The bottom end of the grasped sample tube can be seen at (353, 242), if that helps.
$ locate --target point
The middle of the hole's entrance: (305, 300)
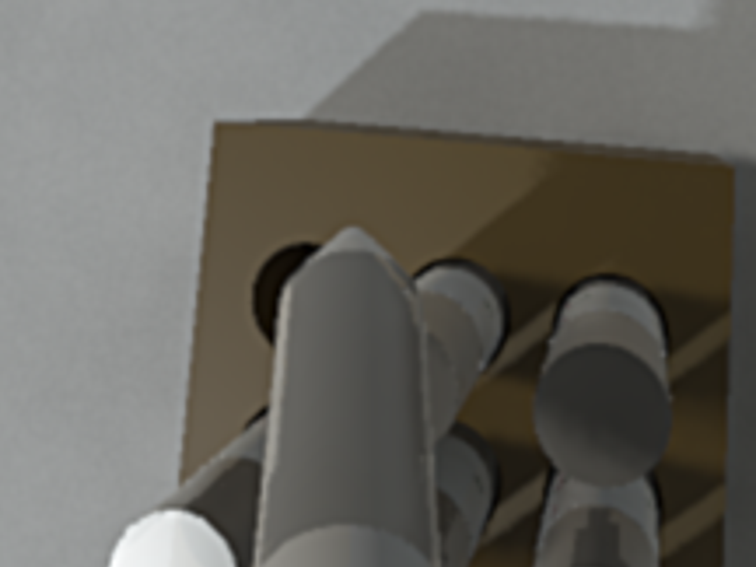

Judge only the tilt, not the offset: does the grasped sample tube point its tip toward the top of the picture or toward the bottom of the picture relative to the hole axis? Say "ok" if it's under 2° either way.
Up
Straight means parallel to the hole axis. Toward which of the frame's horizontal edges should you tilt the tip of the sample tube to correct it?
Toward the bottom edge
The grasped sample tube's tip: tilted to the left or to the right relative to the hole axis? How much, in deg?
10° left
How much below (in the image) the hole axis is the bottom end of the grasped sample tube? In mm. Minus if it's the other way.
-10
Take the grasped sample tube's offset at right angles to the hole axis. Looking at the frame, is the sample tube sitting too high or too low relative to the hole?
Too high
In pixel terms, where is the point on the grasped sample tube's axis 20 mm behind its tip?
(350, 417)
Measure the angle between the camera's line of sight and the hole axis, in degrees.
15
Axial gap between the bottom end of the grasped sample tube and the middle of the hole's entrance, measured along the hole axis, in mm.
Hard to tell when looking along the axis: probably 36 to 52 mm. A look from the side would settle it.
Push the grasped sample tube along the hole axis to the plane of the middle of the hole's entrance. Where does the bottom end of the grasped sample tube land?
(427, 206)
